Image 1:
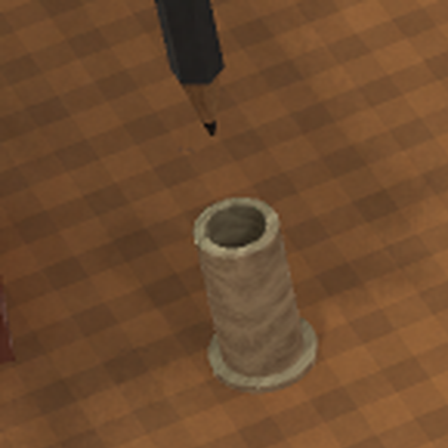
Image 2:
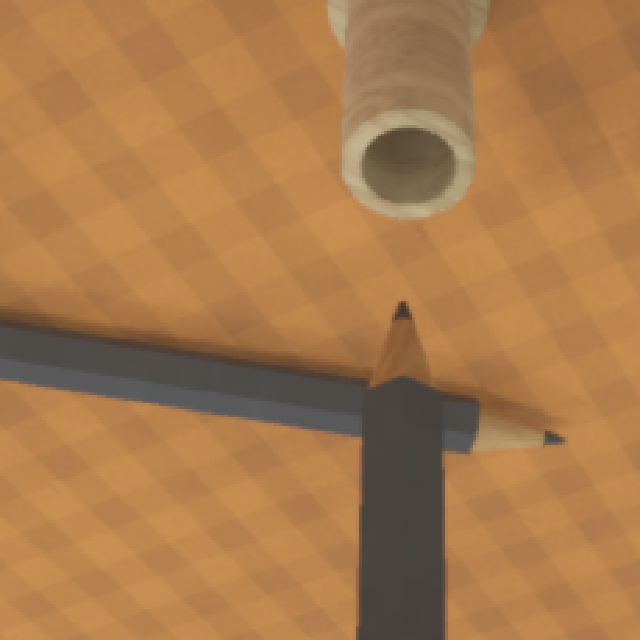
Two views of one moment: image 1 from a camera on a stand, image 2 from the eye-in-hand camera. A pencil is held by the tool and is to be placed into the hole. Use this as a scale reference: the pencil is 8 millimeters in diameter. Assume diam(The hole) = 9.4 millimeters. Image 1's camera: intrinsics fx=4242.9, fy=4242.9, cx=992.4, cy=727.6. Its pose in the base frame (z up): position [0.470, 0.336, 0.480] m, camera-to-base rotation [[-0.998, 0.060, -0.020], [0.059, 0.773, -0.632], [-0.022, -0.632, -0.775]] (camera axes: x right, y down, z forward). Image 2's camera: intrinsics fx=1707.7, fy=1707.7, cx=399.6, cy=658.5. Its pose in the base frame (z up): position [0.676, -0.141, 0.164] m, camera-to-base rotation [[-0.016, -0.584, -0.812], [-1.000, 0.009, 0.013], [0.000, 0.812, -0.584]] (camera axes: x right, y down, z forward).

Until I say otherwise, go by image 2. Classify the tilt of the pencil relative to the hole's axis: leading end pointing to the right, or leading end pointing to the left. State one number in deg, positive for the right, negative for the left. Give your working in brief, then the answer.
Leading end at (402, 303)
30 mm back along its center line: (401, 560)
If it were straight, that would be at (403, 560)
The difference has a component of 1.4 px to the left
At about 12.41 px/mm, that's 1.4 / 12.41 = 0.1 mm
Its rear end leans asin(0.1 / 30) = 0° that way
Answer: 0
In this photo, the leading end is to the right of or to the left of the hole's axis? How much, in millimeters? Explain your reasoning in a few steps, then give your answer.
Leading end at (402, 303), hole at (408, 168)
Gap along the axis ≈ 19.4 mm
Pushed straight in, it lands at (402, 165)
Its miss has a component of 5.9 px to the left
Scale that way ≈ 10.25 px/mm
Offset = 5.9 / 10.25 = 0.6 mm
Answer: 0.6 mm left
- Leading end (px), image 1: (212, 134)
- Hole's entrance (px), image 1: (235, 225)
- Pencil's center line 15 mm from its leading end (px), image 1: (195, 58)
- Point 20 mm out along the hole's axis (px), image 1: (214, 128)
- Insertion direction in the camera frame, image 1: [0.02, 0.63, 0.77]
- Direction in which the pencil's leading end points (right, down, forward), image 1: [0.02, 0.63, 0.78]
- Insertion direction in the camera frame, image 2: [0.00, -0.81, 0.58]
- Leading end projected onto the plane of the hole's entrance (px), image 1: (233, 228)
